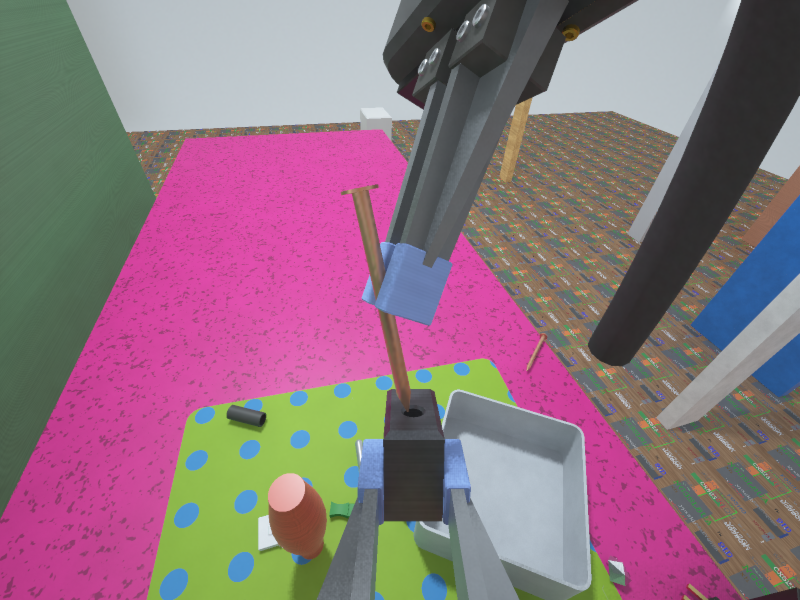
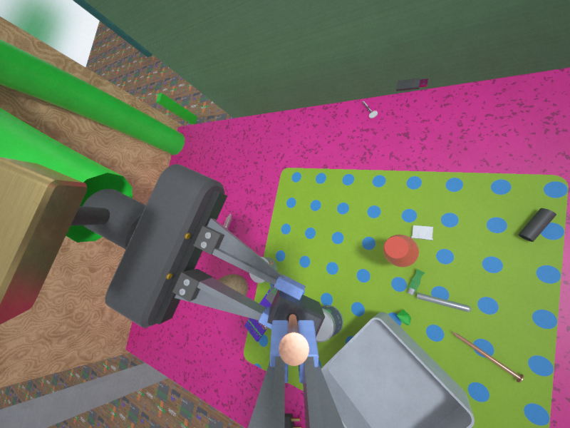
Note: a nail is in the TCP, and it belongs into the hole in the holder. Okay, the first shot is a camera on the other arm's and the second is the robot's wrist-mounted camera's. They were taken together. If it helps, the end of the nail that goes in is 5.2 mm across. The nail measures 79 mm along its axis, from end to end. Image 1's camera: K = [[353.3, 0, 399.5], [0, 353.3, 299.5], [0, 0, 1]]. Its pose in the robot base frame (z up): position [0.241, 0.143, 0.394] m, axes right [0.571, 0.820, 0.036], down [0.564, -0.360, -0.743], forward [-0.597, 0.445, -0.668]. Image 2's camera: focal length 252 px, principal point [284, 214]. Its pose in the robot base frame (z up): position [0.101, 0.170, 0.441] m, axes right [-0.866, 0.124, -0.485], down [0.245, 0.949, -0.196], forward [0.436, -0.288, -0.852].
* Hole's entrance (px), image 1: [413, 410]
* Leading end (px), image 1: [407, 411]
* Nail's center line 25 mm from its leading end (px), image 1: [394, 349]
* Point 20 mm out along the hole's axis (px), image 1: [413, 358]
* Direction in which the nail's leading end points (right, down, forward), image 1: [0.19, 0.94, 0.29]
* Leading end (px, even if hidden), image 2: [292, 316]
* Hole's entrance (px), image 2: [292, 319]
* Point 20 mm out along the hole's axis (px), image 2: [293, 332]
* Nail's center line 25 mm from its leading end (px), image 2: [292, 323]
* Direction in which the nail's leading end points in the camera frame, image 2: [0.02, 0.24, 0.97]
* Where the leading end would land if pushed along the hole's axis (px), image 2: [292, 316]
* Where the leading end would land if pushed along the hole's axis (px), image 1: [407, 412]
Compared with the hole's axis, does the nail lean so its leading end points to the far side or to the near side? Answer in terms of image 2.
Far side
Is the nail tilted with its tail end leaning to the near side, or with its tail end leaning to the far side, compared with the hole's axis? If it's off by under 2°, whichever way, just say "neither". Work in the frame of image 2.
Near side
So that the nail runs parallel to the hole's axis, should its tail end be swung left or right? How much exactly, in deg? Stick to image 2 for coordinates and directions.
0°
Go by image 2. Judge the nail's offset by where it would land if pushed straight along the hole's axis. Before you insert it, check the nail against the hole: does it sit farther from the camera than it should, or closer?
Closer
